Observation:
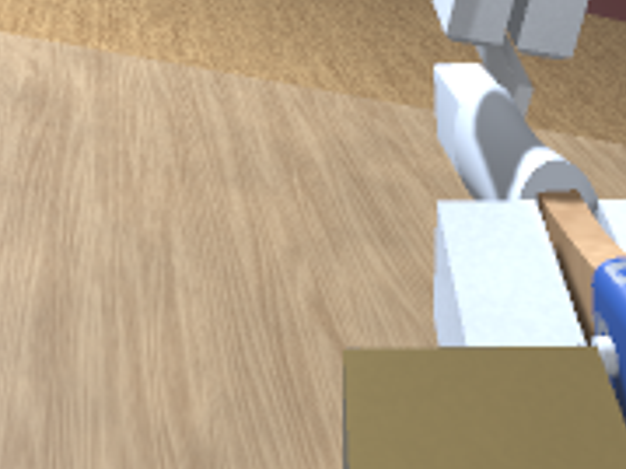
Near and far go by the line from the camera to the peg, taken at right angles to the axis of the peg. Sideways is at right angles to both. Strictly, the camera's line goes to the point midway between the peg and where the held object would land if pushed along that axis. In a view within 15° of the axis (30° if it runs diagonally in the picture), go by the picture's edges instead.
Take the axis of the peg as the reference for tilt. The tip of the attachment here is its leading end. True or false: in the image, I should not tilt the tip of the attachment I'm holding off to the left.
True
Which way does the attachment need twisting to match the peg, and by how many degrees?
Clockwise, 14°
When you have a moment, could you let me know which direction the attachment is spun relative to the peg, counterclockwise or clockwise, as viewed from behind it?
Counterclockwise
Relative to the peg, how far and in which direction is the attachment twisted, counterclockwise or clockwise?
It's twisted 14° counterclockwise.
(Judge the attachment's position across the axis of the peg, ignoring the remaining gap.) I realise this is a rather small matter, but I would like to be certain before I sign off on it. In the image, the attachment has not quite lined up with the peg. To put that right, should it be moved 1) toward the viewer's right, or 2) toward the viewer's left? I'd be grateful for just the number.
1
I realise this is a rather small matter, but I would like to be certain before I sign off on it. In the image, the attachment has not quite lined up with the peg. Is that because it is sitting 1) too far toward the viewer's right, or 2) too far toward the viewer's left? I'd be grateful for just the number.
2
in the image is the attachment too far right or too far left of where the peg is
too far left
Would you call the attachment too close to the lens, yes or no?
Yes
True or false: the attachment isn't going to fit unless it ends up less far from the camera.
False
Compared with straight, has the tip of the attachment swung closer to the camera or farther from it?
farther
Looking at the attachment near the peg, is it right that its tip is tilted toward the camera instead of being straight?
No
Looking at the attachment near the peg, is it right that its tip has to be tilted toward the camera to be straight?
Yes
